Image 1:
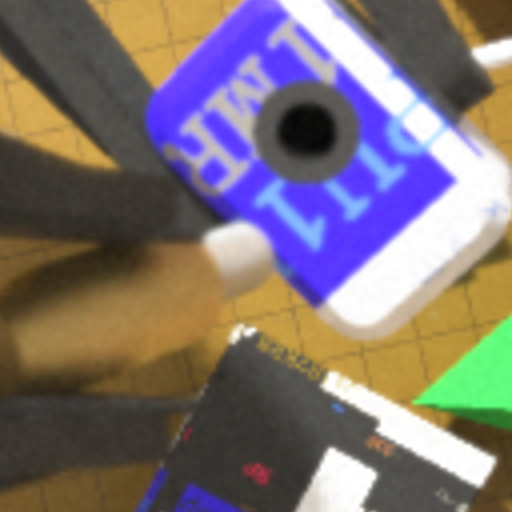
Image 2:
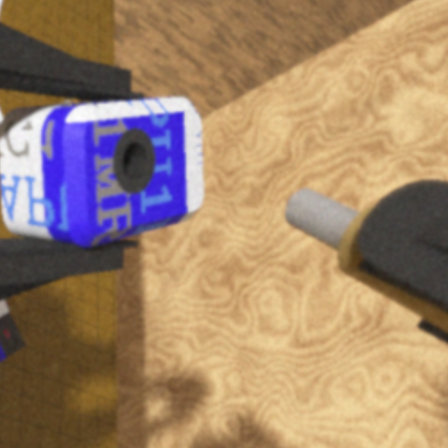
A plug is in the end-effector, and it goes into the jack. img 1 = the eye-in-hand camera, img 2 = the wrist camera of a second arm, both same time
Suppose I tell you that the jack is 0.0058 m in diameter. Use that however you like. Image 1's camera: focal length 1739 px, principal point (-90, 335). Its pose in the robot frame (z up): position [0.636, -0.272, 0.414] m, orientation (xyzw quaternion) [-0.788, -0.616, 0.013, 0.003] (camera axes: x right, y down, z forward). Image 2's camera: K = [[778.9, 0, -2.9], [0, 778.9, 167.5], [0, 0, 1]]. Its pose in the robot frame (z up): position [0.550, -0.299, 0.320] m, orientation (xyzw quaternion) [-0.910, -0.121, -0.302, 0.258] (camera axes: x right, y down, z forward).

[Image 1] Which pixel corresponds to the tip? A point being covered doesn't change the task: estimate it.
(250, 255)

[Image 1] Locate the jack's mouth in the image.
(306, 132)

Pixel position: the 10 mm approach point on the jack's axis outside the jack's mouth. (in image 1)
(288, 147)

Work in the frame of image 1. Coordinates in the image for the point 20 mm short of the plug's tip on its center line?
(102, 311)

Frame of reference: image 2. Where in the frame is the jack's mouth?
(134, 161)

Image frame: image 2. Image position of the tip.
(295, 205)

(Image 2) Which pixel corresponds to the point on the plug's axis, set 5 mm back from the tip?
(326, 220)

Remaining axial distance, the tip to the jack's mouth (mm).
23 mm

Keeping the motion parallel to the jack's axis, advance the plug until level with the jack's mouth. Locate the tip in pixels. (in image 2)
(154, 193)

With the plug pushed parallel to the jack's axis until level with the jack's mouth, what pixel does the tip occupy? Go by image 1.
(297, 207)

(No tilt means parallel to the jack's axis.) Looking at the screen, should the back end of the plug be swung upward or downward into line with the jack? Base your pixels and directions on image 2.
upward

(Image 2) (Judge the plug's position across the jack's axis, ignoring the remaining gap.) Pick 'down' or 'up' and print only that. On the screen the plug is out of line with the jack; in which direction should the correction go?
up

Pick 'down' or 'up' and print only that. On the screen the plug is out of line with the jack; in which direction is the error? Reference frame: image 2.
down

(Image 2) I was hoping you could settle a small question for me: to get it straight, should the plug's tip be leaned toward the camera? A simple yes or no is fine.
Yes

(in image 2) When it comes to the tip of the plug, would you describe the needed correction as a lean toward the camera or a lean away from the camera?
Toward

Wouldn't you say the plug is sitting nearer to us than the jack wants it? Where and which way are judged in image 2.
No

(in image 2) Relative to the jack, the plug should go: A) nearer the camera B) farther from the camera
A
